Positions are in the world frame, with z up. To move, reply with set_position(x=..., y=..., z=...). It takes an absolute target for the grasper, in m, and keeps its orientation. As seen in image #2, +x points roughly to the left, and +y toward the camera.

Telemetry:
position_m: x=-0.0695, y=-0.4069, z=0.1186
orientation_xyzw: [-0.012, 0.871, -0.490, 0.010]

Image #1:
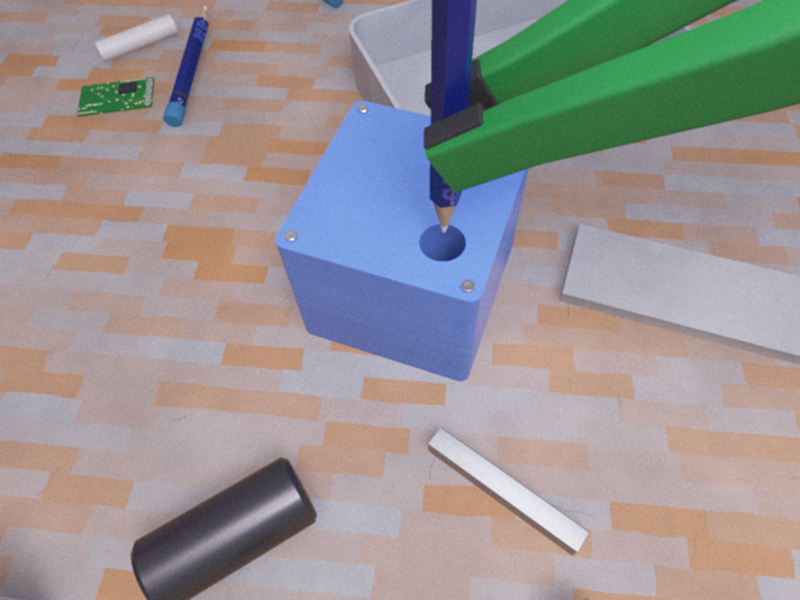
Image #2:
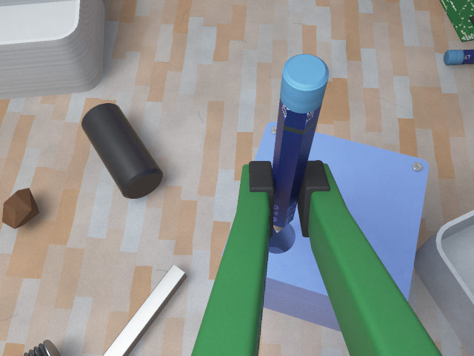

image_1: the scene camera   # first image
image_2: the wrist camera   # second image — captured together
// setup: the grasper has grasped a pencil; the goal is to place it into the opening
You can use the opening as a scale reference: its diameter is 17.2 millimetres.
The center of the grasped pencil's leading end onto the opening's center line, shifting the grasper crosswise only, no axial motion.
set_position(x=-0.0696, y=-0.4072, z=0.1186)
